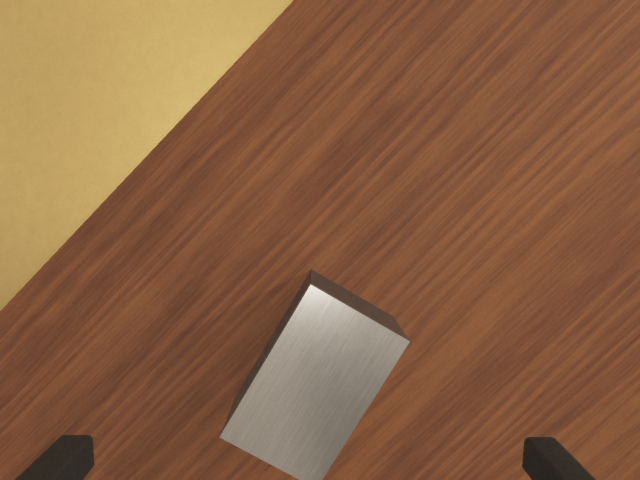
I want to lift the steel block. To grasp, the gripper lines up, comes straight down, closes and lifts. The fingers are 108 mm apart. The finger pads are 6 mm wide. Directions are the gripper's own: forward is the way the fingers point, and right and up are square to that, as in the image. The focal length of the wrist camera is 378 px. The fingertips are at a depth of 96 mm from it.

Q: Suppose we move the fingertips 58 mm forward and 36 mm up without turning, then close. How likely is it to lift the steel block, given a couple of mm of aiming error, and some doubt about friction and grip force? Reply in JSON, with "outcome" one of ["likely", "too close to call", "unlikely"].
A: {"outcome": "unlikely"}

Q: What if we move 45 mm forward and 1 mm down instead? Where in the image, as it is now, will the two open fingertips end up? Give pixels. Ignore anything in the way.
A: (165, 371) and (456, 373)

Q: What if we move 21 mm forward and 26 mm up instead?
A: (131, 322) and (490, 325)

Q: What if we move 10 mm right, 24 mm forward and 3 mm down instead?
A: (170, 408) and (511, 410)

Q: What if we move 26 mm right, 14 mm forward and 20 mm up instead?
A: (214, 351) and (591, 354)

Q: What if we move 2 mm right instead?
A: (102, 450) and (529, 452)

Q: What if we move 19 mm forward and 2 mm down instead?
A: (131, 415) and (487, 417)

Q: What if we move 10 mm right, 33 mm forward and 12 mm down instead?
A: (180, 417) and (494, 419)
